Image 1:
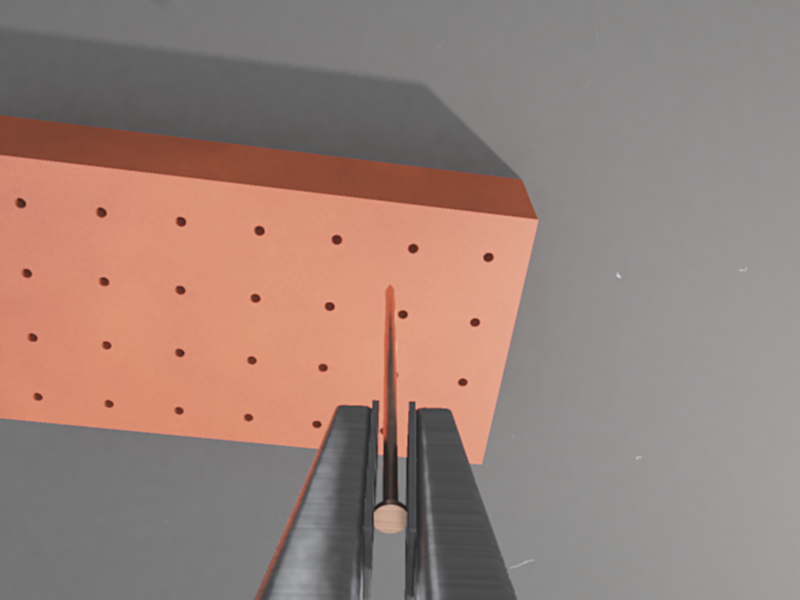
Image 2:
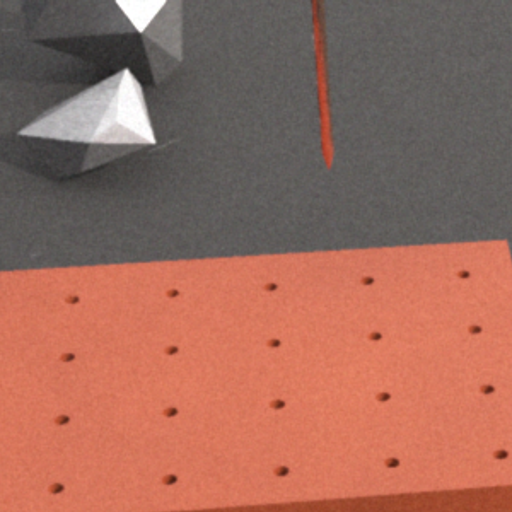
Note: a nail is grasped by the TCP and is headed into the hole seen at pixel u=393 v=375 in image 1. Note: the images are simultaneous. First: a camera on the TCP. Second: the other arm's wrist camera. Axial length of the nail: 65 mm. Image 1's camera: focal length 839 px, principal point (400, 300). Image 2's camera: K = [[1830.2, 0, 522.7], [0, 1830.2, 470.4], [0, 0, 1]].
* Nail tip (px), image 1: (390, 285)
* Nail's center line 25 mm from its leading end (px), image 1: (390, 352)
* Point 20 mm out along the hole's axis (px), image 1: (394, 427)
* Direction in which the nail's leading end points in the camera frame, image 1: [-0.01, -0.46, 0.89]
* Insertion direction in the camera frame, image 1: [-0.01, -0.48, 0.88]
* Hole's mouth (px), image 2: (382, 396)
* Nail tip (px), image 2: (329, 169)
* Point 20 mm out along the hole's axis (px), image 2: (378, 290)
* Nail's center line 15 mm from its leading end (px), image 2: (323, 85)
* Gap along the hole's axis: 21 mm
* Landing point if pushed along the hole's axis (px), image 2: (335, 277)
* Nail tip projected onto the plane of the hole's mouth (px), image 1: (389, 238)
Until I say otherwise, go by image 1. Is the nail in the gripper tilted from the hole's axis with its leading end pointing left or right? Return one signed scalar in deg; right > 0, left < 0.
+0.2
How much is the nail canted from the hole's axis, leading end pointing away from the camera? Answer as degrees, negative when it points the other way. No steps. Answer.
+1.5
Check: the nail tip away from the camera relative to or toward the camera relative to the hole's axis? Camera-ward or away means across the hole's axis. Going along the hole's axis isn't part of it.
Toward
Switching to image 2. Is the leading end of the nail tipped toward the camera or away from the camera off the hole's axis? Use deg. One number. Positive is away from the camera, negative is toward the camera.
-1.4
